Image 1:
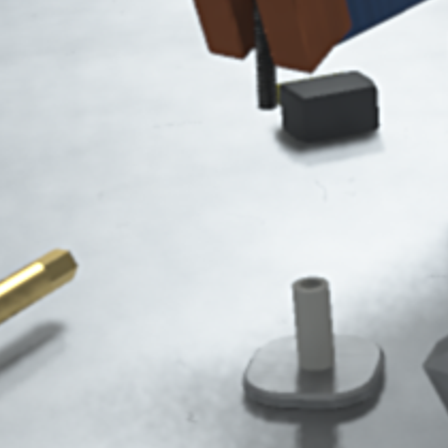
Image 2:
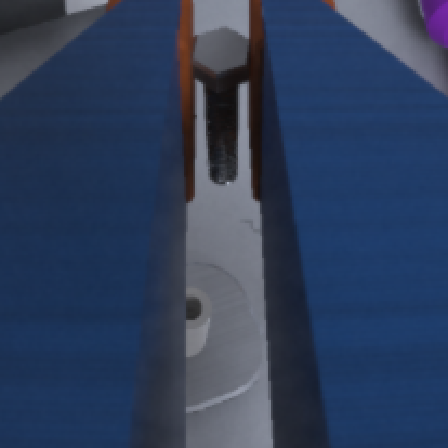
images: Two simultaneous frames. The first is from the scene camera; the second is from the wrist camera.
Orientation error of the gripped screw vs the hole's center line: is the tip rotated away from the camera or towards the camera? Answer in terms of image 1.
away

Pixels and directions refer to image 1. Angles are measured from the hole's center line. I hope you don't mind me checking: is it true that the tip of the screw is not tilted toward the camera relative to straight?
Yes

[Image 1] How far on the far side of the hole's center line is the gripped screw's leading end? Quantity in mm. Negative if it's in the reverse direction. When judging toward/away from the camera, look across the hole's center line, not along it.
-2.9

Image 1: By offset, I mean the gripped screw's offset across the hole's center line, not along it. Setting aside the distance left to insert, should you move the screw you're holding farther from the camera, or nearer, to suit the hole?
Farther

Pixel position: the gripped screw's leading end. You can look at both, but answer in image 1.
[267, 107]

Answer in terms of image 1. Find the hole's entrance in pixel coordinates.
[310, 284]

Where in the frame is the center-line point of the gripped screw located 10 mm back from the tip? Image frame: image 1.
[265, 56]

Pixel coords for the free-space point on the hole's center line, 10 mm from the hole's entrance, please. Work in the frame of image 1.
[306, 236]

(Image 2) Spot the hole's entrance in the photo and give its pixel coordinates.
[189, 307]

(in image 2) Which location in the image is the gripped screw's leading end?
[222, 172]

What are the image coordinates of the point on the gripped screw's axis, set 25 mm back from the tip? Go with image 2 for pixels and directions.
[221, 50]

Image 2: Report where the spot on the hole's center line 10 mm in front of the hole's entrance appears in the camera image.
[191, 286]

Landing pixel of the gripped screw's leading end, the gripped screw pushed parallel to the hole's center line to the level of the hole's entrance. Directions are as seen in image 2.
[204, 277]

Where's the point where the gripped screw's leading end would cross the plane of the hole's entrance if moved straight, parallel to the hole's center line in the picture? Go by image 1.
[283, 292]
